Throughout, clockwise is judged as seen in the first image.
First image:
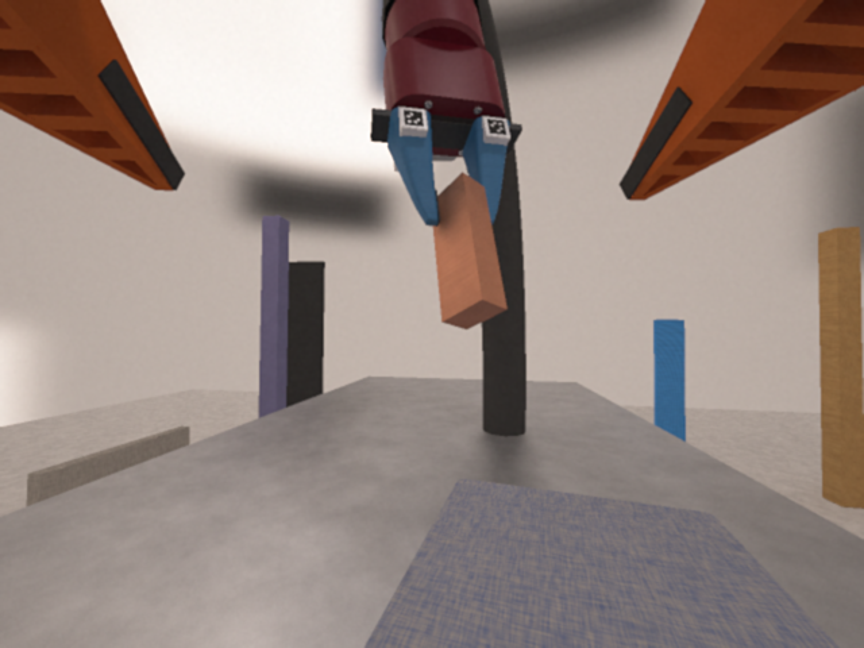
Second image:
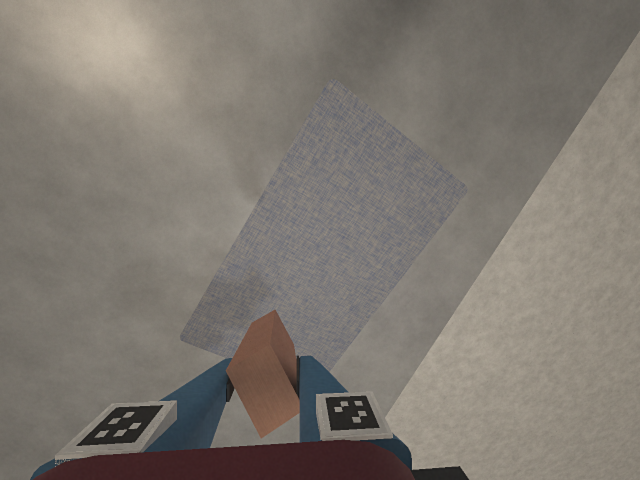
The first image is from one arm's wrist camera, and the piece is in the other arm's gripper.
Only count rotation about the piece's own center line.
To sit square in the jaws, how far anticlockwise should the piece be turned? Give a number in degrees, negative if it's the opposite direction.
28.7

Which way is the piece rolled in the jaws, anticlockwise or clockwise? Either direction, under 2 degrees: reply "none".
clockwise
